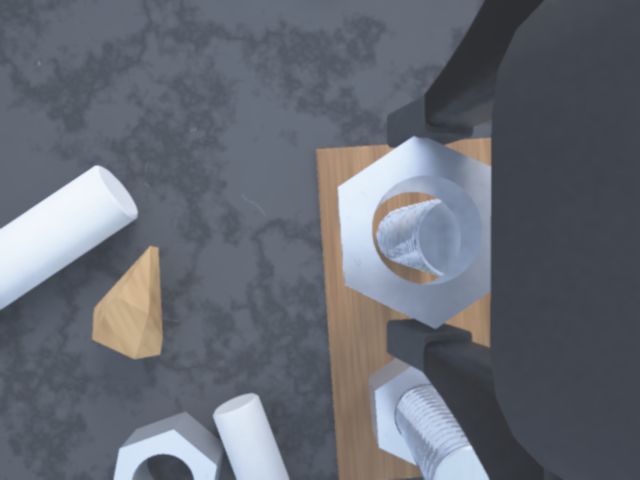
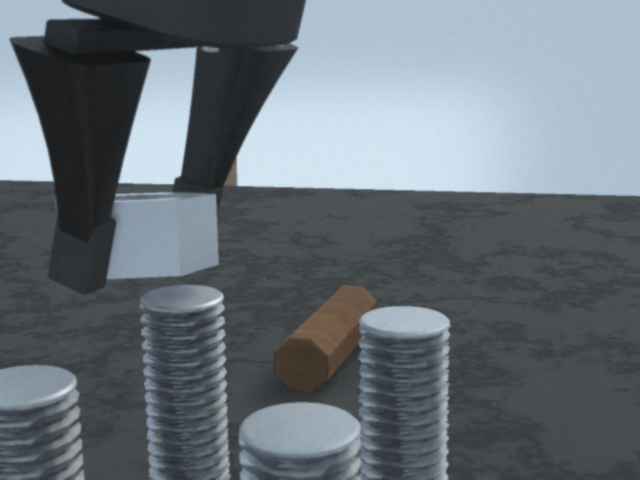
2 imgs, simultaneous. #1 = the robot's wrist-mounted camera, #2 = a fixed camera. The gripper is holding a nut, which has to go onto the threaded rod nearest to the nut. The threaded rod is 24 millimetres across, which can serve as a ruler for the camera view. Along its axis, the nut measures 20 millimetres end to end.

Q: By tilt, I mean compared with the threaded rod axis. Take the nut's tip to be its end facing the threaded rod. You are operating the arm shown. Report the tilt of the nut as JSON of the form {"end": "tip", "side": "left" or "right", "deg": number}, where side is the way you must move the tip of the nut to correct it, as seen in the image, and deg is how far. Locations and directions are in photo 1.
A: {"end": "tip", "side": "left", "deg": 4}
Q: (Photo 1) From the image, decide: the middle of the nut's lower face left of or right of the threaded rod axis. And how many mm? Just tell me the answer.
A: Left, 13.6 mm
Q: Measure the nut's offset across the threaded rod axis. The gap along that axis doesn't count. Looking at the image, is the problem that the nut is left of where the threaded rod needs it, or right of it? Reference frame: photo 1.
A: It's left of it.
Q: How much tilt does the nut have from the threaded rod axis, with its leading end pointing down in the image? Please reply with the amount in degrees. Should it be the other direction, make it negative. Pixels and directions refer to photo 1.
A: 6
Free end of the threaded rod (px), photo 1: [457, 237]
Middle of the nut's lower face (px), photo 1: [413, 237]
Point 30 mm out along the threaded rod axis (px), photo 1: [498, 238]
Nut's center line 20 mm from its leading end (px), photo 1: [426, 229]
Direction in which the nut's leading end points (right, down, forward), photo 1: [0.04, 0.09, 1.00]
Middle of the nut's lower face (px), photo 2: [139, 269]
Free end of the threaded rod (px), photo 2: [181, 295]
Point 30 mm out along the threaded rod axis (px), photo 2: [177, 189]
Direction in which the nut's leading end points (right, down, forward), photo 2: [0.03, 0.99, 0.11]
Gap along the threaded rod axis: 6.2 mm
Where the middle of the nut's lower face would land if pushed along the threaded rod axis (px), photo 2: [141, 290]
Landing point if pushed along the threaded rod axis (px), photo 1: [408, 237]
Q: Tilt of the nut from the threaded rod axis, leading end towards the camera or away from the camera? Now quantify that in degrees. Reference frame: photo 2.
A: Towards, 7°
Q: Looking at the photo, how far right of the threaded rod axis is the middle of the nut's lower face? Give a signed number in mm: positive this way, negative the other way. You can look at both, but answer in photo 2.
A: -11.3
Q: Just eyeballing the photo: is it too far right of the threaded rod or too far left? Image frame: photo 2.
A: It's too far left.
